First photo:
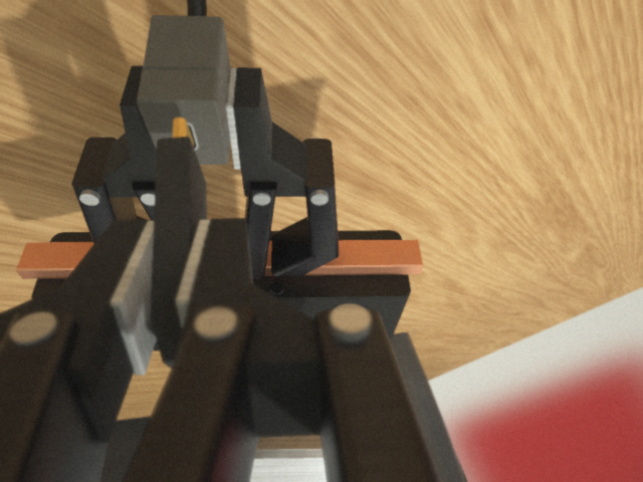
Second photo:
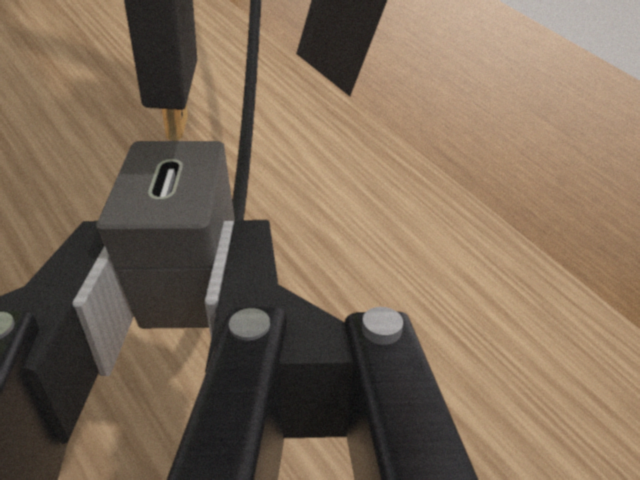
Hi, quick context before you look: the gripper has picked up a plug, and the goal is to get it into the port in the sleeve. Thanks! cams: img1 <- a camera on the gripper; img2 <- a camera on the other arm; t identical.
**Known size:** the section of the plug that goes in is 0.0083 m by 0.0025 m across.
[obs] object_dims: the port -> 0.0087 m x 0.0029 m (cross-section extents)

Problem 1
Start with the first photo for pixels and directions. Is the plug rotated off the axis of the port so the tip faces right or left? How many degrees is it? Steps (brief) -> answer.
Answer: Tip at [183, 130]
20 mm back along its center line: [183, 223]
If it were straight, that would be at [173, 223]
The difference has a component of 9.6 px right
At about 6.04 px/mm, that's 9.6 / 6.04 = 1.6 mm
Its back end leans asin(1.6 / 20) = 5° that way, so its tip points left
=> Left, 5 degrees

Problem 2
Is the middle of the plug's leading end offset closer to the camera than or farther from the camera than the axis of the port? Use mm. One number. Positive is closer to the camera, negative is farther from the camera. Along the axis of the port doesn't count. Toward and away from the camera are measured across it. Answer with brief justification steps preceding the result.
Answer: The first photo: tip at [183, 130], port at [186, 136]
The second photo: tip at [177, 126], port at [166, 178]
Let g be the gap along the axis, d the offset away from the first photo's camera, and s the offset to the right in the first photo
s ≈ -0.7 mm
In the first photo it looks -0.9 mm out along the axis: 0.8 g + 0.6 d = -0.9
In the second photo it looks 7.3 mm out along the axis: 0.81 g - 0.49 d - 0.32 s = 7.3
Solving: g = 4.3 mm, d = -7.3 mm
=> +7.3

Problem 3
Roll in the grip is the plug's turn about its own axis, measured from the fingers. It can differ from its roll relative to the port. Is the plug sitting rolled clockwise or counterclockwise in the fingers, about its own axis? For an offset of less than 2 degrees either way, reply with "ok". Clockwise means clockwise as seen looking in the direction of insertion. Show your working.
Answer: Across its tip, its midline runs from [176, 131] to [190, 130]
Square in the fingers, that would run from [176, 131] to [190, 130]
So it's rolled about 0°
=> ok

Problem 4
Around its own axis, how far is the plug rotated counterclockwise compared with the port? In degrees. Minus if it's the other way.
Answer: +2

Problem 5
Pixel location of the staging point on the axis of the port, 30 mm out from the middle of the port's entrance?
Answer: [172, 269]

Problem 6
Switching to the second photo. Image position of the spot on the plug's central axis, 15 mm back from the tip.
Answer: [165, 26]

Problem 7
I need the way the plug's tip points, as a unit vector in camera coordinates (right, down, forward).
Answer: [-0.10, 0.71, 0.70]

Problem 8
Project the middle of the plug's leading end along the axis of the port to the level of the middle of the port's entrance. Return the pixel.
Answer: [182, 150]

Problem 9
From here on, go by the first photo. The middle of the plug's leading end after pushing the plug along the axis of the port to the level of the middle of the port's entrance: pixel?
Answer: [185, 113]
